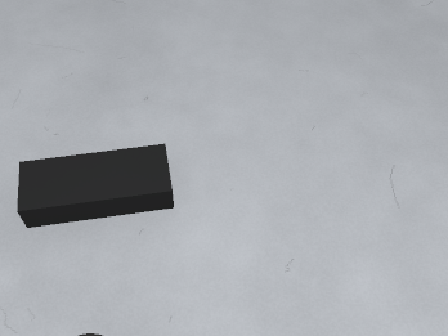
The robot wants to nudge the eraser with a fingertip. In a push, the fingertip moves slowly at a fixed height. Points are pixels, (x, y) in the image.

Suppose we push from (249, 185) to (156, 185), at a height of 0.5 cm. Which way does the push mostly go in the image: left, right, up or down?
left

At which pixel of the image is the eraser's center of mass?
(97, 185)

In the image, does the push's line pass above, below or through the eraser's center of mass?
Through it

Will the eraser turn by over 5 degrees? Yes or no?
No
